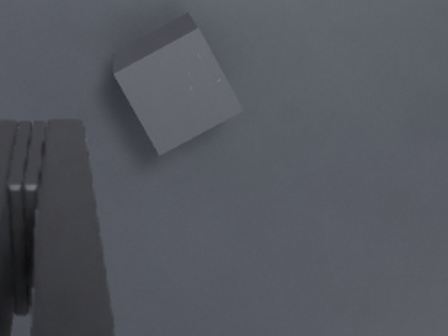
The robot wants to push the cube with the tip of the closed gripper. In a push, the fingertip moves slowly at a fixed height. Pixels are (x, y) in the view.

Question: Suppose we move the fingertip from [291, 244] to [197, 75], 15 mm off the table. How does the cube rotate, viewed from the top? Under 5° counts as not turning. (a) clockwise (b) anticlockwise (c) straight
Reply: b
